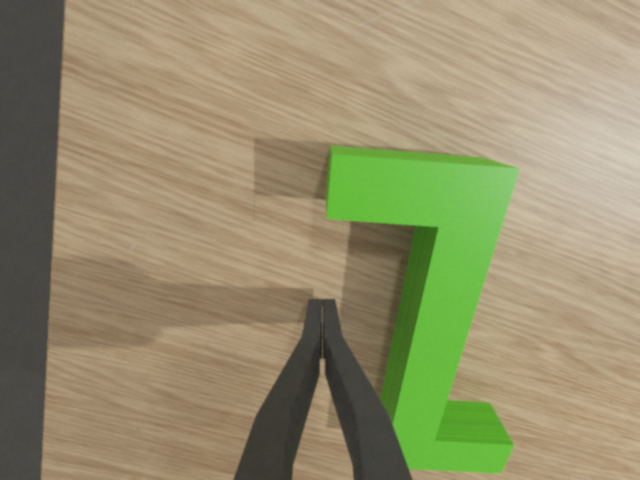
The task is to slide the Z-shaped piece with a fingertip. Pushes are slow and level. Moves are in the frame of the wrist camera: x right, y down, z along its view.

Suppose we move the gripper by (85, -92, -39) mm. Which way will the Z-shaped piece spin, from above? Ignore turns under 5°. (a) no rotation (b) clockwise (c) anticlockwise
b

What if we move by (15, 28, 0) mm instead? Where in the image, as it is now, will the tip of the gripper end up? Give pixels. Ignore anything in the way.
(351, 372)

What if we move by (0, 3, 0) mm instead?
(321, 323)

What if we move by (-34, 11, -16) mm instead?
(247, 350)

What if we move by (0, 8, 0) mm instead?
(322, 333)
